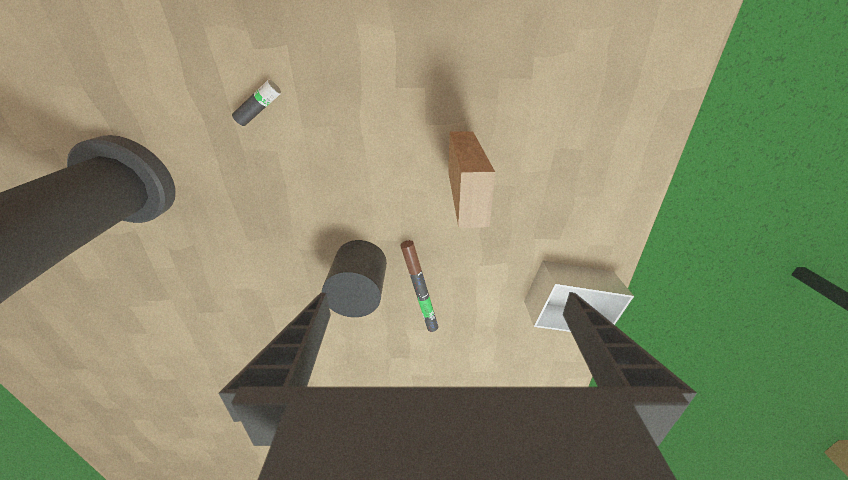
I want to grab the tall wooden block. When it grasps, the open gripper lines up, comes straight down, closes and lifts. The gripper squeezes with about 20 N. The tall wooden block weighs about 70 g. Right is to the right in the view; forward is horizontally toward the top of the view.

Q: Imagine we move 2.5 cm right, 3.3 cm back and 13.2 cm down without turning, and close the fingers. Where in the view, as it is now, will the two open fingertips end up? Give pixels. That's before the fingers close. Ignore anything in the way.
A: (402, 225) and (528, 225)

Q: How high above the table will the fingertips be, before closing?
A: 8.8 cm

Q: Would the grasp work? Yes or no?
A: No
